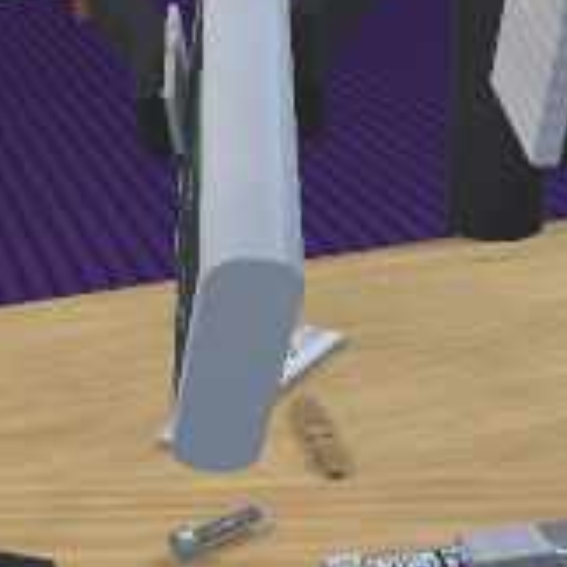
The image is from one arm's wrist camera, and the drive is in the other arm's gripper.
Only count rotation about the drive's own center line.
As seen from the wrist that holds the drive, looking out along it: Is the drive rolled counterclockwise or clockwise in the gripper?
Counterclockwise
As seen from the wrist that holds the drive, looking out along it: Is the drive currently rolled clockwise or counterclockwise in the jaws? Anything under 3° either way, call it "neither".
Counterclockwise
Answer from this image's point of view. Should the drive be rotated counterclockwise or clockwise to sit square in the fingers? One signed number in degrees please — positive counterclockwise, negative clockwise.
15.6
